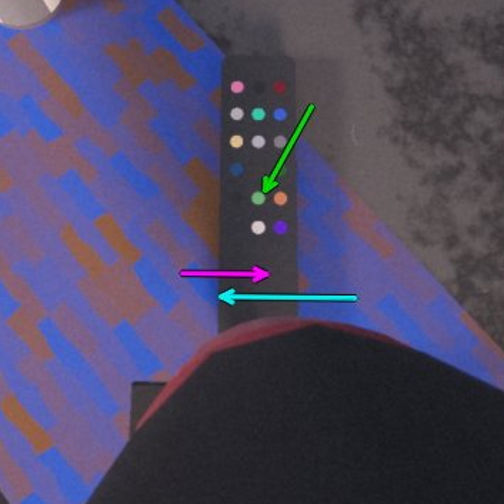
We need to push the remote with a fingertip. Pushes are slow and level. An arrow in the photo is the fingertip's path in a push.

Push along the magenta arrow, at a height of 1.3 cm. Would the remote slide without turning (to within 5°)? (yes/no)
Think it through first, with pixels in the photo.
The push goes from (182, 273) to (266, 274).
In the photo, it goes mostly right.
The center of mass is at (257, 194).
The push's line passes below the center of mass.
Pushing right, below the center of mass, turns it counterclockwise.
Answer: no
